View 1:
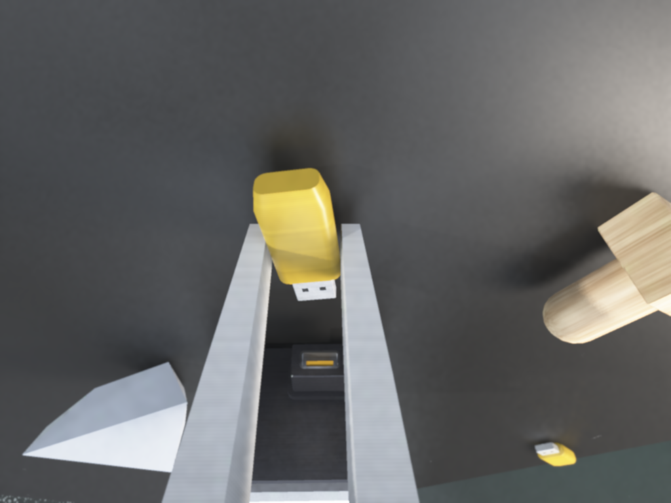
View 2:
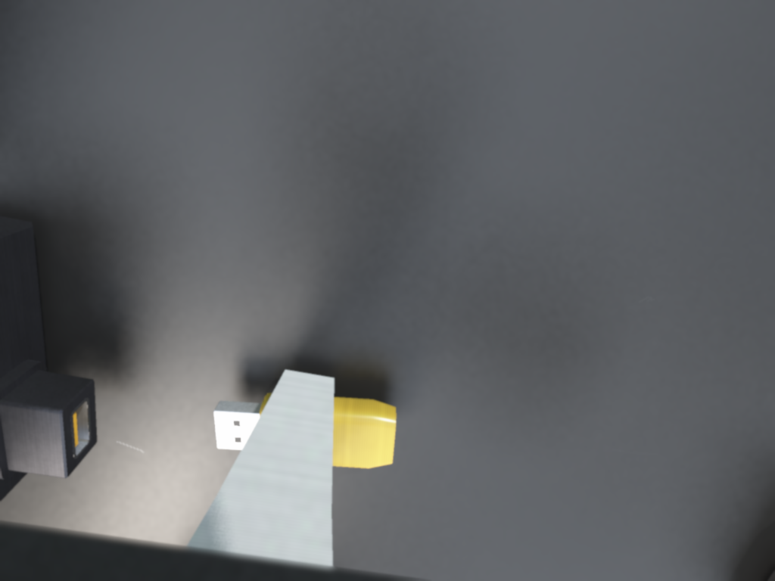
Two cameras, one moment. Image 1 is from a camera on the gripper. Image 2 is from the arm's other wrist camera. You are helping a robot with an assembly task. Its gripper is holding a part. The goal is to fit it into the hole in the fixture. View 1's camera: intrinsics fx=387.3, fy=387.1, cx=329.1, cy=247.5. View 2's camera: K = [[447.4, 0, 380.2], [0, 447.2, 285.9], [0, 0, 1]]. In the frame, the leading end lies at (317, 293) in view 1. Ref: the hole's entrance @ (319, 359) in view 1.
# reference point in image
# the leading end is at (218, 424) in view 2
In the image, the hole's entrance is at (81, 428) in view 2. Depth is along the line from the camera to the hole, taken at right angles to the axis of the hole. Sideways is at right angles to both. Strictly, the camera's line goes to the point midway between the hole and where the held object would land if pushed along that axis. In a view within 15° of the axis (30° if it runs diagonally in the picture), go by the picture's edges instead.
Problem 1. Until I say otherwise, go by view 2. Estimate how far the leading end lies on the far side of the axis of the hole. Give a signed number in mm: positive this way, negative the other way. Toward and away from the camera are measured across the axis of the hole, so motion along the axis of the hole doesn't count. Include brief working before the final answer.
View 2: leading end at (218, 424), hole at (81, 428)
View 1: leading end at (317, 293), hole at (319, 359)
Let g be the gap along the axis, d the offset away from view 2's camera, and s the offset downward in view 2
s ≈ -5.8 mm
In view 2 it looks 29.3 mm out along the axis: 0.91 g + 0.42 d + 0.01 s = 29.3
In view 1 it looks -0.6 mm across the axis (right is positive): 0.7 d + 0.71 s = -0.6
Solving: g = 29.9 mm, d = 5.0 mm
Answer: 5.0
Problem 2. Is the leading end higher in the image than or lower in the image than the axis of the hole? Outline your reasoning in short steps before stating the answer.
Leading end at (218, 424), hole at (81, 428)
Gap along the axis ≈ 29.9 mm
Pushed straight in, it lands at (99, 405)
Its miss has a component of 25.9 px up in the image
Scale that way ≈ 4.43 px/mm
Offset = 25.9 / 4.43 = 5.8 mm
Answer: higher
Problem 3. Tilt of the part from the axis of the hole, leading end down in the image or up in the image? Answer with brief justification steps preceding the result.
Leading end at (218, 424)
30 mm back along its center line: (333, 431)
If it were straight, that would be at (332, 442)
The difference has a component of 10.7 px up in the image
At about 4.03 px/mm, that's 10.7 / 4.03 = 2.7 mm
Its rear end leans asin(2.7 / 30) = 5° that way, so its leading end points down in the image
Answer: down
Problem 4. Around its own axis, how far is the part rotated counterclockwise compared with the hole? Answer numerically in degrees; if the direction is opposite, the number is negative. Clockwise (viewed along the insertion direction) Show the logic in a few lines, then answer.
Across its leading end, its midline runs from (216, 405) to (219, 442)
Matched to the hole, that would run from (216, 405) to (219, 442)
So it's rolled about 0°
Answer: 0
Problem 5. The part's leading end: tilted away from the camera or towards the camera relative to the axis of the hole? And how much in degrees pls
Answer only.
6° away
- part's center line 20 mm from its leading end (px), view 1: (306, 253)
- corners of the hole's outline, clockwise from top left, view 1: (302, 352), (337, 352), (337, 366), (301, 366)
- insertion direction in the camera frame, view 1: [-0.01, 0.66, 0.75]
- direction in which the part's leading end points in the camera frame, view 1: [0.13, 0.64, 0.75]
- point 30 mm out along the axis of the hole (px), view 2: (207, 447)
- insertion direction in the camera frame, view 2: [-0.98, -0.19, -0.08]
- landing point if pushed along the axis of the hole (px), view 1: (317, 339)
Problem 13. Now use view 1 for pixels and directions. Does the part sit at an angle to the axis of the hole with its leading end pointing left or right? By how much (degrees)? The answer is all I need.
8° right
